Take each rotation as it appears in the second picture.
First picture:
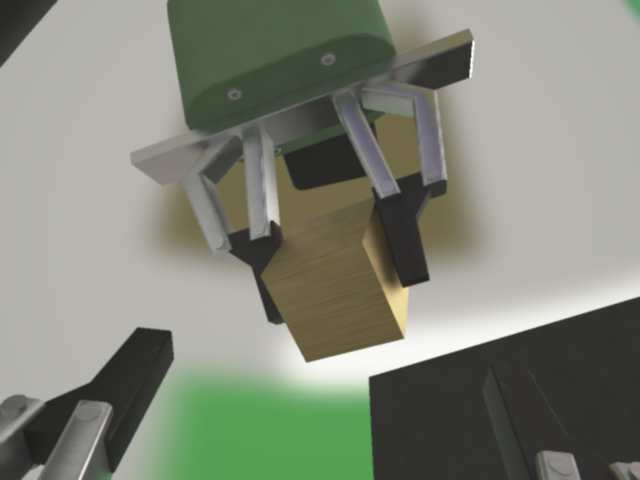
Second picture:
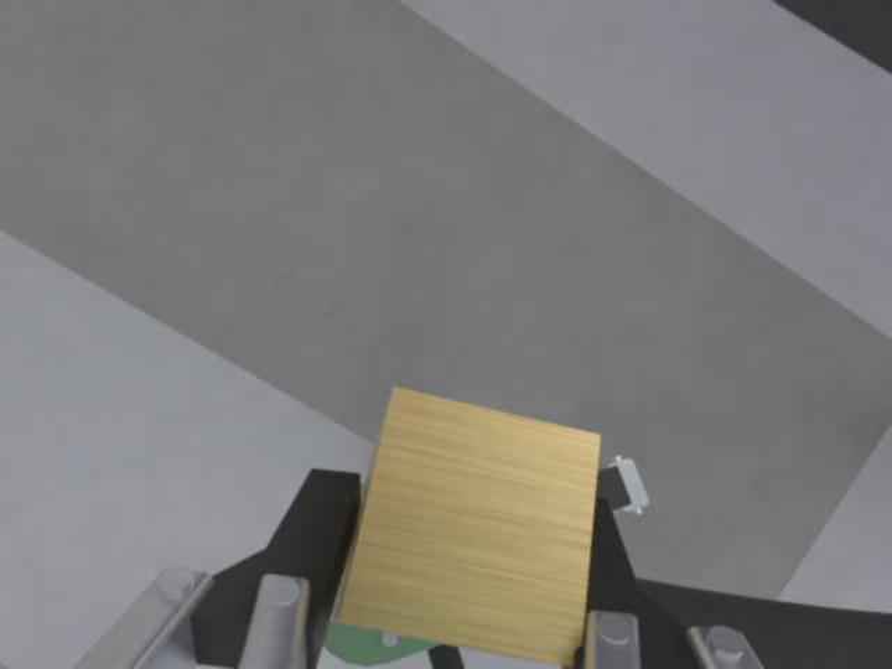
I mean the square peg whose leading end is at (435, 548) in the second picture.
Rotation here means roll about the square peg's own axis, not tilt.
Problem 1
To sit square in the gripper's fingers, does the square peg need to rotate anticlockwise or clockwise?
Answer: anticlockwise

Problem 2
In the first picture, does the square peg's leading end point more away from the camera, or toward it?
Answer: toward
